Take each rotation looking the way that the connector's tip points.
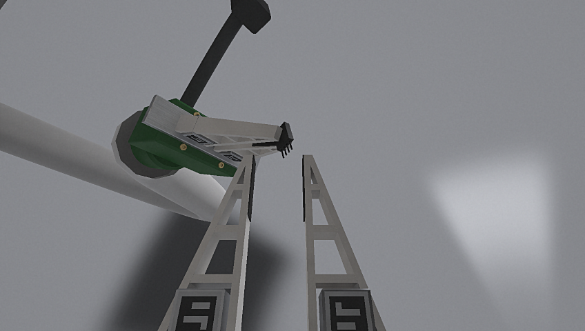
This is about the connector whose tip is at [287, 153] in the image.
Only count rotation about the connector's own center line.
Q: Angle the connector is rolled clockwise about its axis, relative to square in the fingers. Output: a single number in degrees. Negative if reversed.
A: 12
